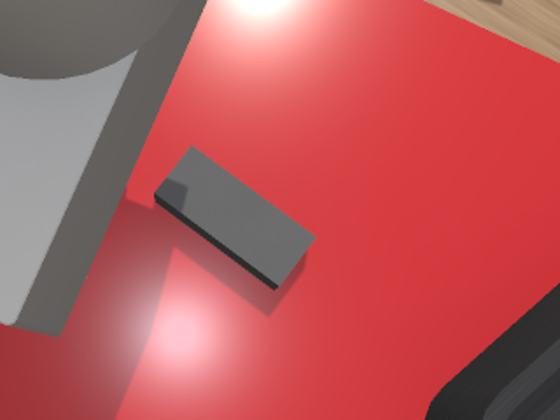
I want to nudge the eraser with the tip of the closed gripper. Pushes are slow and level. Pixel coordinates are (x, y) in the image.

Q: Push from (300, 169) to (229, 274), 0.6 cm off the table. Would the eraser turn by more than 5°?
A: Yes.
